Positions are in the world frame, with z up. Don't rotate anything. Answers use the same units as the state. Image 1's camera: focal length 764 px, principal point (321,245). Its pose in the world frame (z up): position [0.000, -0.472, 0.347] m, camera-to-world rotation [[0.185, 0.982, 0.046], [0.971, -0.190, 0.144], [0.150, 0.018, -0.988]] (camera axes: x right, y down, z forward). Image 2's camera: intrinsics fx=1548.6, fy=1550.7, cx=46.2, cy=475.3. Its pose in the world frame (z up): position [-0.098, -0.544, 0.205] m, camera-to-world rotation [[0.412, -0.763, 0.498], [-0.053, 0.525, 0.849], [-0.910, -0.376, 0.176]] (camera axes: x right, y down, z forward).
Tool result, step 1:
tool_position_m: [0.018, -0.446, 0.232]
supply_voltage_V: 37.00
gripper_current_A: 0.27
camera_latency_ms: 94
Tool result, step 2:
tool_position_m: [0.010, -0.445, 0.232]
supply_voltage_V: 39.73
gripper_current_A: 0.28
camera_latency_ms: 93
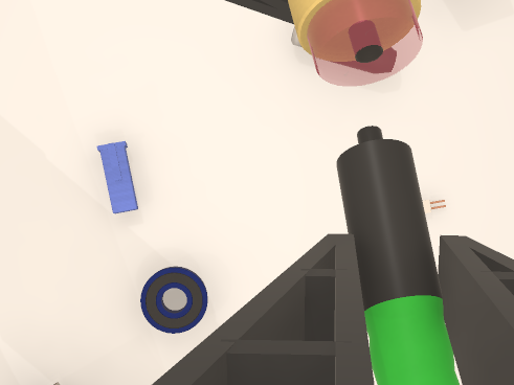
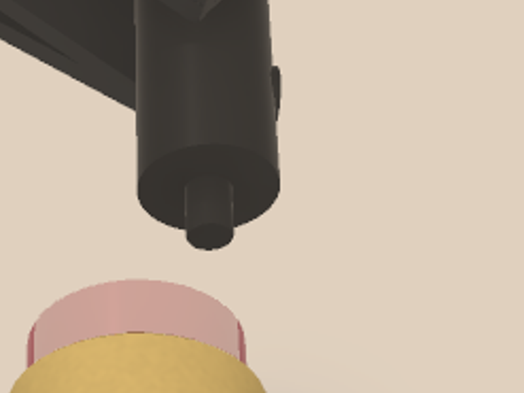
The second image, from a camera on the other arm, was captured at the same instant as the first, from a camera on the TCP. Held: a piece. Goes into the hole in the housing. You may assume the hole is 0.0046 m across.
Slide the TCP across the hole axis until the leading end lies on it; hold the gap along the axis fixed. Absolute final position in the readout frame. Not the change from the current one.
[0.008, -0.443, 0.238]
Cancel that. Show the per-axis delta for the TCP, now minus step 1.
[-0.008, 0.001, 0.000]
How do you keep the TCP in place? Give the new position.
[0.010, -0.445, 0.232]
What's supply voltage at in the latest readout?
39.73 V
